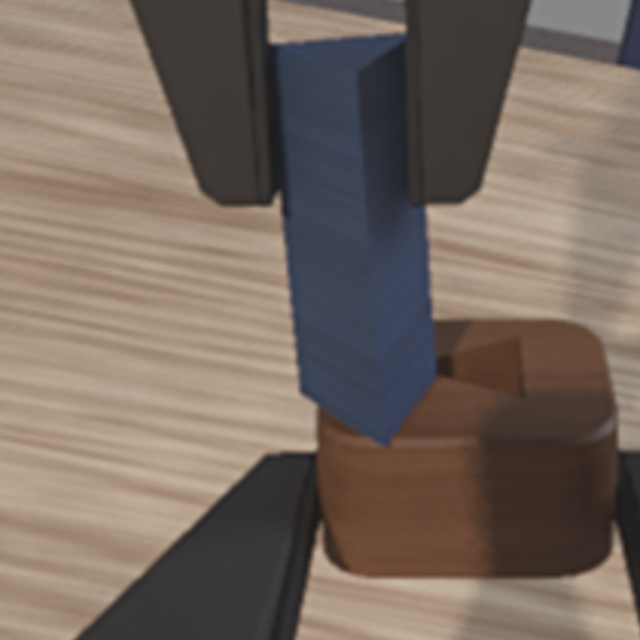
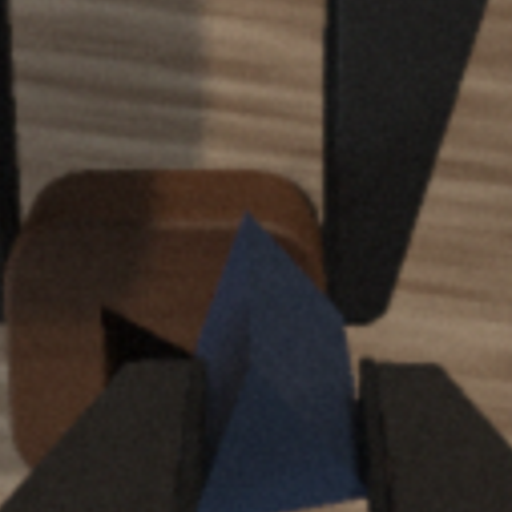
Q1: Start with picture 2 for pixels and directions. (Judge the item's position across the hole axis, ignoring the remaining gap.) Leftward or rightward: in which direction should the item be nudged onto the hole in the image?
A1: Leftward
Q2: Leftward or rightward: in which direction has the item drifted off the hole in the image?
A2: Rightward
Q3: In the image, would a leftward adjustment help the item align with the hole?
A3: Yes
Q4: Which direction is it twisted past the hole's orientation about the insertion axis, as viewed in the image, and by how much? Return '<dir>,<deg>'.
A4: clockwise,19.4
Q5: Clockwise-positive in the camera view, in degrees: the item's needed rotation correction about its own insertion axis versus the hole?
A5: -19.4°
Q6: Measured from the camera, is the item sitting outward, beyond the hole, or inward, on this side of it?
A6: Inward
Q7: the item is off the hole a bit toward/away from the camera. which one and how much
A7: toward, 10.4 mm
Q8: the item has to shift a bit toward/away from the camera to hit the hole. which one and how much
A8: away, 10.4 mm
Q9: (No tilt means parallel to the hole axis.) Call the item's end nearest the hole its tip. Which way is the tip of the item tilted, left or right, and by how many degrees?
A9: Left, 1.7 degrees
